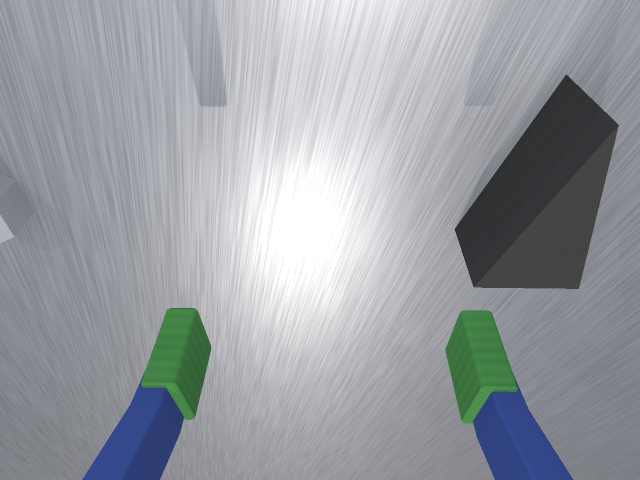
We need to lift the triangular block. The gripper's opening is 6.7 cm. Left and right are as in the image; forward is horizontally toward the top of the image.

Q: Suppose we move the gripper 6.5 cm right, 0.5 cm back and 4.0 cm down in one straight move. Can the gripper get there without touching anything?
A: No.

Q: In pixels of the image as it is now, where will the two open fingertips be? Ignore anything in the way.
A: [417, 241] and [610, 242]

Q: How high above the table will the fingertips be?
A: 1.2 cm

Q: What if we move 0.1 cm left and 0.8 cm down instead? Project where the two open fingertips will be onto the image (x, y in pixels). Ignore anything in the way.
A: [207, 305] and [441, 307]
